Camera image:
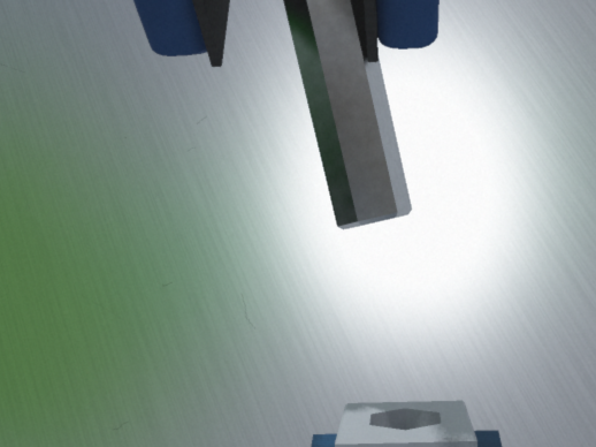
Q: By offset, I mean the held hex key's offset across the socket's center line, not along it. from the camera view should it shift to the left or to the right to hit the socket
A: to the right
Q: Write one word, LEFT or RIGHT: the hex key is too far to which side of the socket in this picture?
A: LEFT
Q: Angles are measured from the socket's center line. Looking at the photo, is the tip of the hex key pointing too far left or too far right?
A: It's pointing too far right.
